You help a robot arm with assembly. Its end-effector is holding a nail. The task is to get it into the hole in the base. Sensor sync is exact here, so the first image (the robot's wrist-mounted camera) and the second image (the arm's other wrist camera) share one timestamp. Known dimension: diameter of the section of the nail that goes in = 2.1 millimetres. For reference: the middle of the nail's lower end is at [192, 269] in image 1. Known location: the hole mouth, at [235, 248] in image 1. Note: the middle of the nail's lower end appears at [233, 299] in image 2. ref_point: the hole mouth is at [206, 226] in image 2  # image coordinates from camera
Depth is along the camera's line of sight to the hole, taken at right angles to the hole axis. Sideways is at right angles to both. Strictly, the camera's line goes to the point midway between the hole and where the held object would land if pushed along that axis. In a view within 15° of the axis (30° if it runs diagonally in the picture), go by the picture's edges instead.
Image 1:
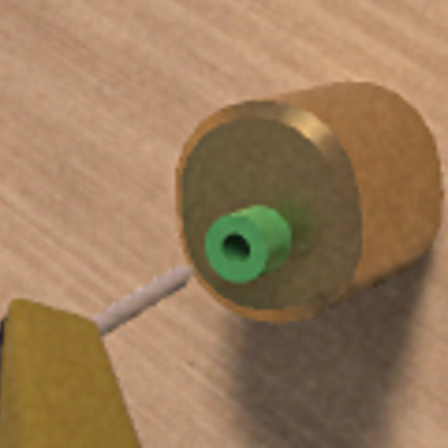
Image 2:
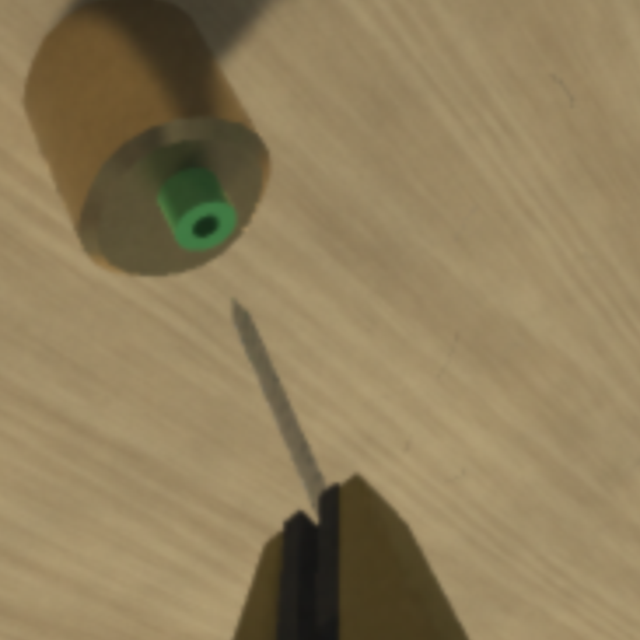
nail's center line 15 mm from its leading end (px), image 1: [128, 307]
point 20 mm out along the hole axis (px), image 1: [139, 283]
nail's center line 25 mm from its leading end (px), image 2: [306, 466]
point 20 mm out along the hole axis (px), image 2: [270, 352]
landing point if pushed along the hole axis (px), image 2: [196, 225]
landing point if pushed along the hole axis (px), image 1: [247, 249]
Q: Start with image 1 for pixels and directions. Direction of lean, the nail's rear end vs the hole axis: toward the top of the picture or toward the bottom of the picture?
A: down
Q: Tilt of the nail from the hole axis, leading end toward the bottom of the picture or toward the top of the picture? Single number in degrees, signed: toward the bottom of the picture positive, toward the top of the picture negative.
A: -5
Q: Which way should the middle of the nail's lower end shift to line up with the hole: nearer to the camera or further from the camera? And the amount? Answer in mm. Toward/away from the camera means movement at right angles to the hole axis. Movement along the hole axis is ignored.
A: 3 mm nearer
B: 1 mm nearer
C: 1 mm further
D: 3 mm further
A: C
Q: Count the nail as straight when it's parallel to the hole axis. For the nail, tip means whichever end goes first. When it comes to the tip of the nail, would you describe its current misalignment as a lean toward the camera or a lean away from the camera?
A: Away
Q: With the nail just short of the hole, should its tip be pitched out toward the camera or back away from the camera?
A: Out toward the camera
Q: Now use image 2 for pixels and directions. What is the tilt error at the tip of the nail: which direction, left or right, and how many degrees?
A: Right, 2°
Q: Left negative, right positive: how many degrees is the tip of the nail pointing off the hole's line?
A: 2°
